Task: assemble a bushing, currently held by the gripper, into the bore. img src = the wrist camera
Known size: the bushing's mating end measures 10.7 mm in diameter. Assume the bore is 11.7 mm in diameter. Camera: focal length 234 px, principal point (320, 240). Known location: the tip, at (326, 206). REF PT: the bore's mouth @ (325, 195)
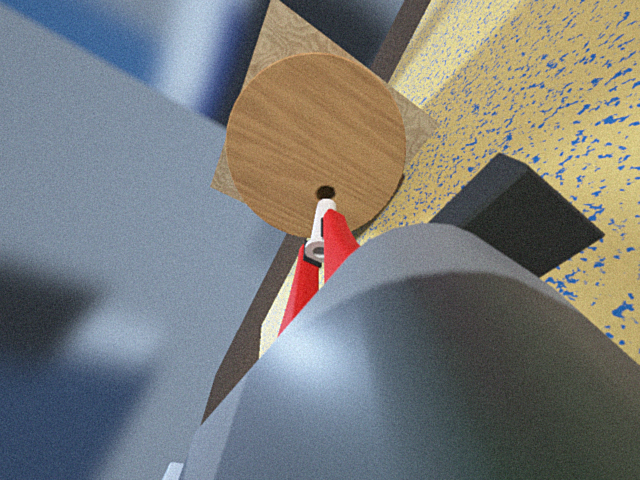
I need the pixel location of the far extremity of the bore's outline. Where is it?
(326, 204)

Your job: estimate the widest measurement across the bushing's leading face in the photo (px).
19 px

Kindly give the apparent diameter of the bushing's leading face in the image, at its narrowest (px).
15 px

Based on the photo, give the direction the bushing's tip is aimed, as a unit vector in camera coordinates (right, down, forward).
[0.11, -0.71, 0.70]

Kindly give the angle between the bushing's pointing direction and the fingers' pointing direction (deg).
12.3°

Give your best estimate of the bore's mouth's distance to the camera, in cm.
14.4 cm

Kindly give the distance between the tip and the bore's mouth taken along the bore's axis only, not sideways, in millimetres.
14.6 mm

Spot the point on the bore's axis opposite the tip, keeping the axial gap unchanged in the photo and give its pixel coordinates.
(326, 206)

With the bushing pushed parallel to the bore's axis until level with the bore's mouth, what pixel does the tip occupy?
(326, 195)

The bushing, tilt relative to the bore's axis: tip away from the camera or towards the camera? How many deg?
Towards, 10.4°

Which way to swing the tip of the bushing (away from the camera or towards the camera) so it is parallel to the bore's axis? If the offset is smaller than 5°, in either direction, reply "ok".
Away

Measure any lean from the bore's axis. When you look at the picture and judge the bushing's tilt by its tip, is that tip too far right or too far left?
The tip is too far right.

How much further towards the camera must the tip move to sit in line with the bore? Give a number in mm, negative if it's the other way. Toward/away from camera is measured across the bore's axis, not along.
0.2

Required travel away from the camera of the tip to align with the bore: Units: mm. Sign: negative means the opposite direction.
-0.2
